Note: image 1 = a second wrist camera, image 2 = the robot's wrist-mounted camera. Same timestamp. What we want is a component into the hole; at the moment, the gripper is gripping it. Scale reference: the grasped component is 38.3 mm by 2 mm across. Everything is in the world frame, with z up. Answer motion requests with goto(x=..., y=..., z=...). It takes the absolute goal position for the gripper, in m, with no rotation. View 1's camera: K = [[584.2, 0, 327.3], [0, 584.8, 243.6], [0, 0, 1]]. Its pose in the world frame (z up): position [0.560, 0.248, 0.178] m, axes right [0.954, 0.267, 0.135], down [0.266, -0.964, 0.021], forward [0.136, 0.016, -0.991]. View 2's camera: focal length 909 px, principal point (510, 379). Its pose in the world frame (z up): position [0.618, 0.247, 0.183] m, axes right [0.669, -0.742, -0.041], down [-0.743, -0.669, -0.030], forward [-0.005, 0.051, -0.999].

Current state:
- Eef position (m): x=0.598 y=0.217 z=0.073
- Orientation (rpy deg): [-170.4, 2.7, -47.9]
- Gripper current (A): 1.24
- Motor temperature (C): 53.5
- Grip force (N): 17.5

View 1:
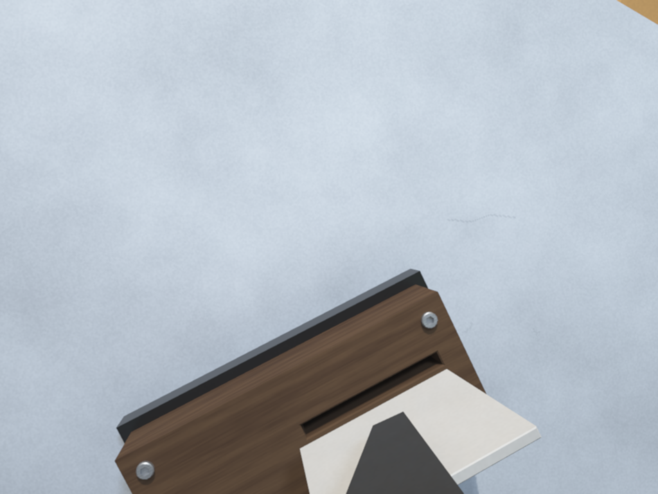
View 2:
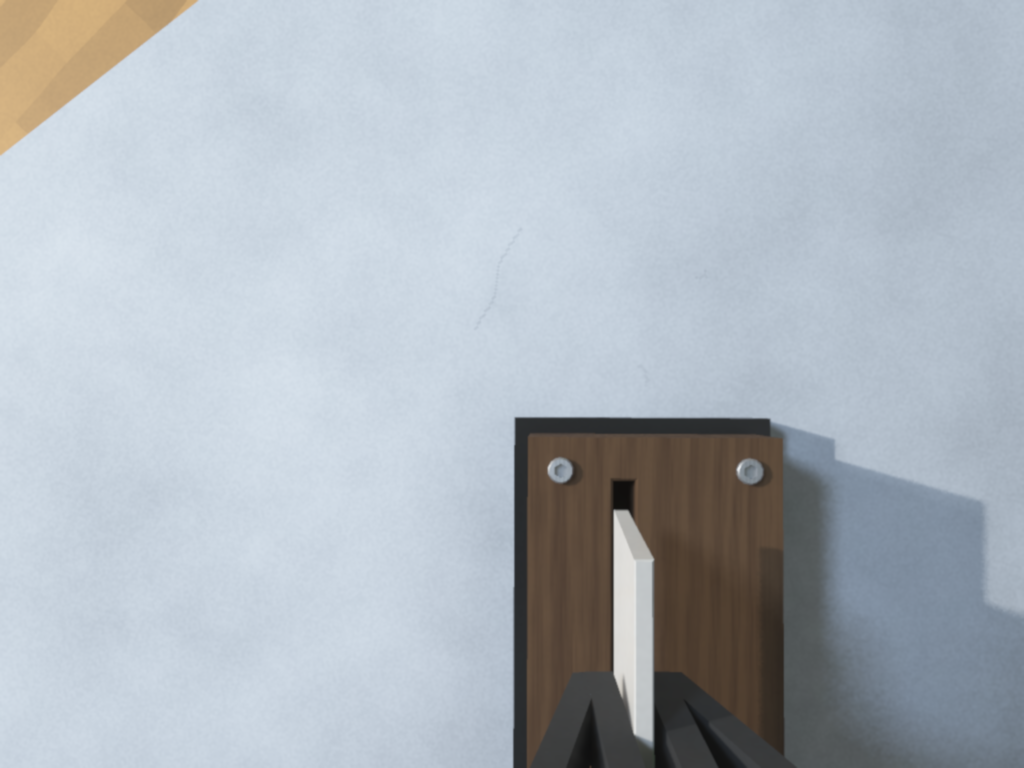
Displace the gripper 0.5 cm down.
goto(x=0.598, y=0.217, z=0.068)
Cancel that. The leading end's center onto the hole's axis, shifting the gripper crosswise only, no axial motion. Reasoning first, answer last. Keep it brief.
Now at x=0.598 y=0.217 z=0.073
Move by x=0.003 y=0.000 z=0.000
x: 0.598 + 0.003 = 0.601
y: 0.217 + 0.000 = 0.217
z: 0.073 + 0.000 = 0.073
Answer: goto(x=0.601, y=0.217, z=0.073)
